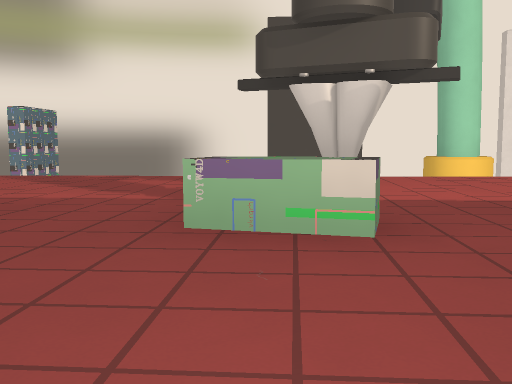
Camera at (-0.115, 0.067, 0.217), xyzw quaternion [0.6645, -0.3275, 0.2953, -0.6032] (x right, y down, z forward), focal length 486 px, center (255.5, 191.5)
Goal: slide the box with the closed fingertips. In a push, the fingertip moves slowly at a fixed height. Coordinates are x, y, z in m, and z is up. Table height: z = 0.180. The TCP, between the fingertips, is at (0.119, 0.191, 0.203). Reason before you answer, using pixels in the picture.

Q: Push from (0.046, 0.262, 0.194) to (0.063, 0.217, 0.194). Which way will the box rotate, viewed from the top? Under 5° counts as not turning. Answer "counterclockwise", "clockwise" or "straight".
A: Center of mass: (285, 191)
Path: (145, 191) to (235, 193)
Looking along the push, its line passes 0.001 m right of the center of mass.
That leaves almost no lever to turn it.
Answer: straight
